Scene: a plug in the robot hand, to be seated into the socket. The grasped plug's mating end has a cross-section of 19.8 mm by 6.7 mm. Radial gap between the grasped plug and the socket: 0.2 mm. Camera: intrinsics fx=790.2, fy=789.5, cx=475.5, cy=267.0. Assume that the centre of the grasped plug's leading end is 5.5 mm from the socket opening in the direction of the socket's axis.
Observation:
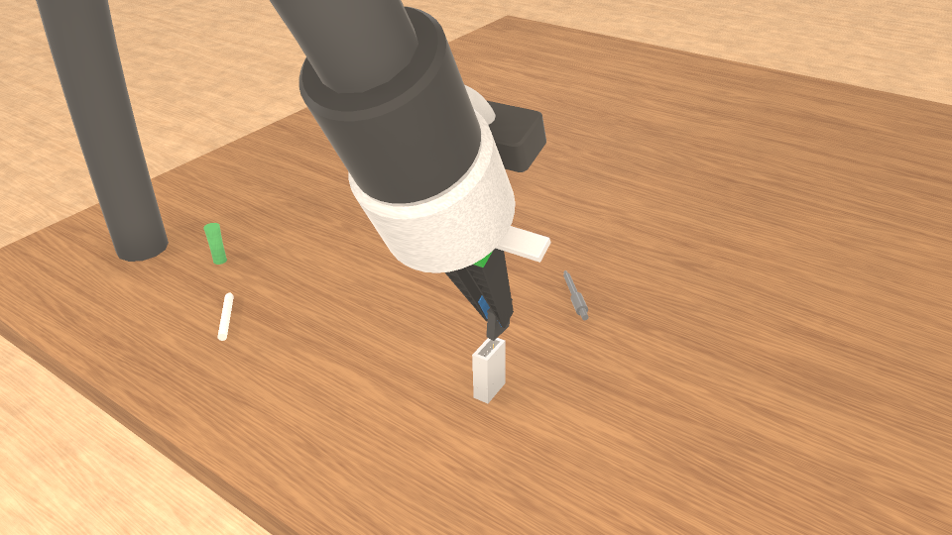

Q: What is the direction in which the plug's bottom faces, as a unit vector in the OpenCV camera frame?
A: [-0.04, 0.77, 0.63]

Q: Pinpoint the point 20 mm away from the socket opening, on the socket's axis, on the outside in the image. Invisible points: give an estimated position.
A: (488, 326)

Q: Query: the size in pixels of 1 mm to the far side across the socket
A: 0.9

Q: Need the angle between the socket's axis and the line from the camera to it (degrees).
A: 49.3 degrees

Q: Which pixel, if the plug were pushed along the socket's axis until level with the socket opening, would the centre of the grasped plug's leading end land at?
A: (497, 337)

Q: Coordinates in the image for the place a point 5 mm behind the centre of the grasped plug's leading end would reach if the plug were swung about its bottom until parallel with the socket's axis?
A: (497, 326)

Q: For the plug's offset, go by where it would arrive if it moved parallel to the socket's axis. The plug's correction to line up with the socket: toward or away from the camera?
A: Toward

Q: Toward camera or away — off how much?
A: 11.1 mm away from the camera.

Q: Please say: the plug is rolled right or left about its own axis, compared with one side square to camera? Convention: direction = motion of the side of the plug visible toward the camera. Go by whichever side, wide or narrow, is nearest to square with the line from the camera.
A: Left

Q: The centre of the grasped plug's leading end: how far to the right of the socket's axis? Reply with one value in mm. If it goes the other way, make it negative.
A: 6.7

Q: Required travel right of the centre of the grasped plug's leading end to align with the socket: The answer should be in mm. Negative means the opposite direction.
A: -6.7

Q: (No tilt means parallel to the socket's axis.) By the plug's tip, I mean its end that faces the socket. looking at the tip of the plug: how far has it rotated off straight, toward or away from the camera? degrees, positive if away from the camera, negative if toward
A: +4.5°

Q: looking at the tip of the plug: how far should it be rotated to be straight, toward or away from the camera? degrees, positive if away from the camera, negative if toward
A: -4.5°

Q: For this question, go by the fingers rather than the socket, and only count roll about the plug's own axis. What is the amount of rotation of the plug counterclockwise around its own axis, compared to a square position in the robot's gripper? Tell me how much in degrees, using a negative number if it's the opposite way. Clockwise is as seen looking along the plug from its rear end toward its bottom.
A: -4.8

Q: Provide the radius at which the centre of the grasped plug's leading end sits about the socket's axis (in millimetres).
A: 13.0 mm
